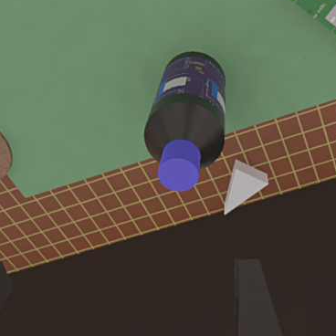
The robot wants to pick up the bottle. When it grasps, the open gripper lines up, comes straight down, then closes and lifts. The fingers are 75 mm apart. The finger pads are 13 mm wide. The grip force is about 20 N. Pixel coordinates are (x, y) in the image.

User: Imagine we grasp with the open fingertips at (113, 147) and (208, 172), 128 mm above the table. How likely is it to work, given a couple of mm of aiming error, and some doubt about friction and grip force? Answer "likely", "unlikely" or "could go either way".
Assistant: could go either way
